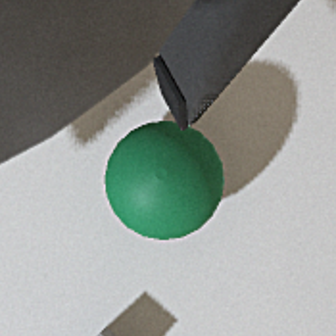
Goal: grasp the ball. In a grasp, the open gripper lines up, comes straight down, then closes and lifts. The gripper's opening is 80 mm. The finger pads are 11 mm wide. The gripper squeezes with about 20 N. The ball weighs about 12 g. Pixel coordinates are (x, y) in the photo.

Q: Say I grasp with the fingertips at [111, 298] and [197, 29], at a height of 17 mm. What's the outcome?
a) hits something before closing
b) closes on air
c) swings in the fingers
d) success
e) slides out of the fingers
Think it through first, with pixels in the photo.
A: Way in: clear.
The fingers overlap it by 16 mm from their tips.
Width at the pads: 33 mm
Once gripped, the pads press on it about 10° from head-on.
Weight: about 12 g
Center of mass: [164, 179], 4 mm horizontally from the middle of where it's gripped
The pads can hold that.
Answer: d
